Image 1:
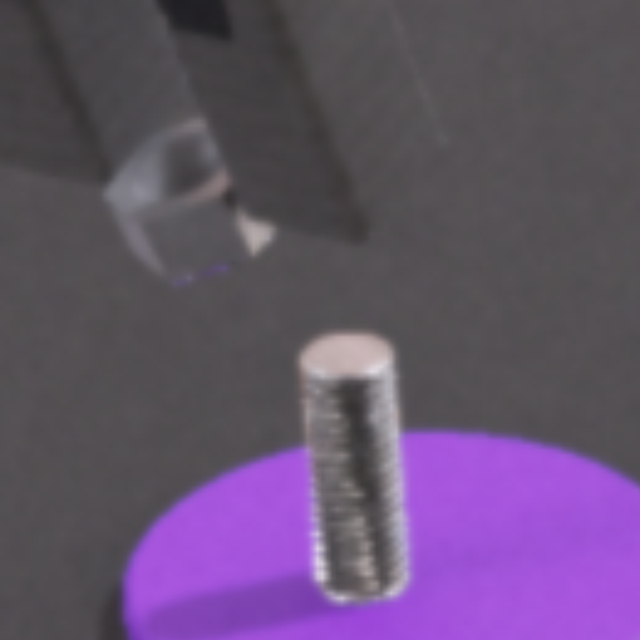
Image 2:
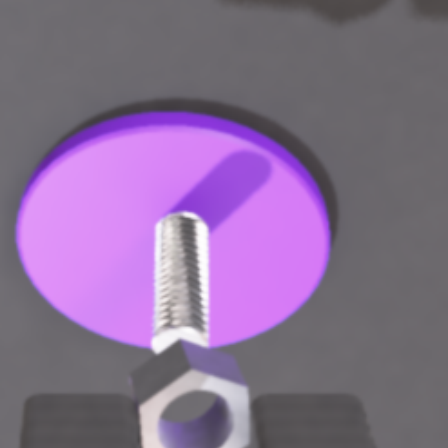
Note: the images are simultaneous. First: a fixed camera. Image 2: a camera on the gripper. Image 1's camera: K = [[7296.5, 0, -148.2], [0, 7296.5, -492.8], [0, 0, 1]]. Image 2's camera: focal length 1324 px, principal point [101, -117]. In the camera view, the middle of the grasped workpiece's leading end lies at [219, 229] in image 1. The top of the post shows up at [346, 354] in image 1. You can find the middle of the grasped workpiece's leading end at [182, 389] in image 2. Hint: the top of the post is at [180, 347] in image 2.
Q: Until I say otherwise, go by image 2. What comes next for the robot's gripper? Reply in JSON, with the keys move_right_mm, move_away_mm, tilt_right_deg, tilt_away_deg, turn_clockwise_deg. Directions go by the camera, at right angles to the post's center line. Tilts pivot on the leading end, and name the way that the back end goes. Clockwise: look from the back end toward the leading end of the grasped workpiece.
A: {"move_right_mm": -0.3, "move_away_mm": 11.4, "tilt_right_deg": -13, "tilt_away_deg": 17, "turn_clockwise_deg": 0}
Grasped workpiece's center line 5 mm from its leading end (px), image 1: [184, 166]
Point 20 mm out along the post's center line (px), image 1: [325, 69]
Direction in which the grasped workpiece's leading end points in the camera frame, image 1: [0.44, 0.80, 0.39]
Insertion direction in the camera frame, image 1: [0.09, 0.93, 0.36]
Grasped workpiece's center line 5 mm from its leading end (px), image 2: [195, 424]
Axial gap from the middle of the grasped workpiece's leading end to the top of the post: 14.0 mm
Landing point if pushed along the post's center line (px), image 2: [184, 270]
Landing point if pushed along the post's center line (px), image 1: [235, 429]
